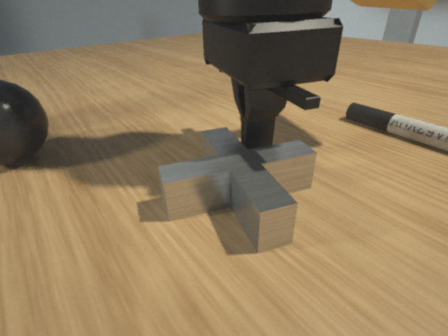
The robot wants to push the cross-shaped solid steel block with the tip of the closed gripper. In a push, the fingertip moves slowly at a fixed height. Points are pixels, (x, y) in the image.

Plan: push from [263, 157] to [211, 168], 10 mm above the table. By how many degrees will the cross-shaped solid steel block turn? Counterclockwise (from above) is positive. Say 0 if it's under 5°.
29
